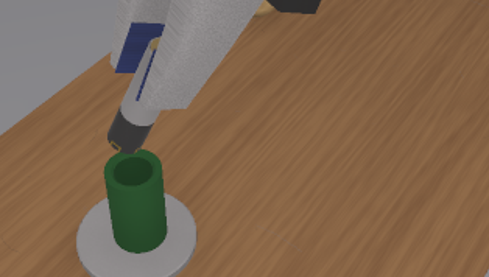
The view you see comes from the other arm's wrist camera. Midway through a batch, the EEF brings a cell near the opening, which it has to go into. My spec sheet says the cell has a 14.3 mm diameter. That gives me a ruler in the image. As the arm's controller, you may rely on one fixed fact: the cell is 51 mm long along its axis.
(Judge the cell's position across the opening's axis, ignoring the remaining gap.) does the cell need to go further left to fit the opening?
no

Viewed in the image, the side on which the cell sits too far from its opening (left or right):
Left

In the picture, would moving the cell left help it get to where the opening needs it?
No

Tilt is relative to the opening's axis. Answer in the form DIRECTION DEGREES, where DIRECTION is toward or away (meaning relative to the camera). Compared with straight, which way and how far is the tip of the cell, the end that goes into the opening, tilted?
away 8

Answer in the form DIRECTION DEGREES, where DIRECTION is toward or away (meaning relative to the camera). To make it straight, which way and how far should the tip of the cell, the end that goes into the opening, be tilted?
toward 8

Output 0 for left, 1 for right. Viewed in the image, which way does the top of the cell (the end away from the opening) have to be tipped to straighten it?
0

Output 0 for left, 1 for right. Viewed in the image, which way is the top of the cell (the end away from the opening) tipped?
1
